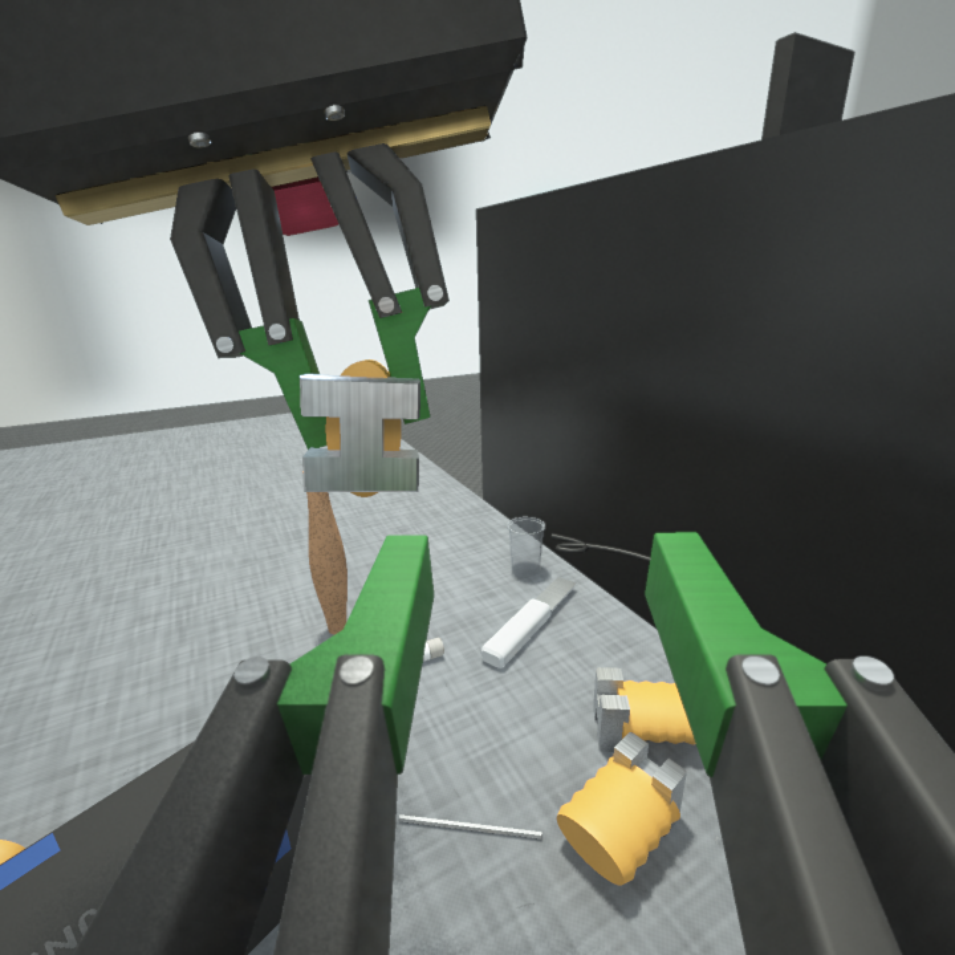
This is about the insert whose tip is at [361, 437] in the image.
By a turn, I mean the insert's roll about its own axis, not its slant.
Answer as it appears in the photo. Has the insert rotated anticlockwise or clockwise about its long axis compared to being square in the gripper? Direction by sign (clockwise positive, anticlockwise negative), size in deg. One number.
17
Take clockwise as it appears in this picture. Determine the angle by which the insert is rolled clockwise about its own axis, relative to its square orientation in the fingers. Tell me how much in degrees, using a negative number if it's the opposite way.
17
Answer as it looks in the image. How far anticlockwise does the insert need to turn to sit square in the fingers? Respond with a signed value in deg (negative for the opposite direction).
17
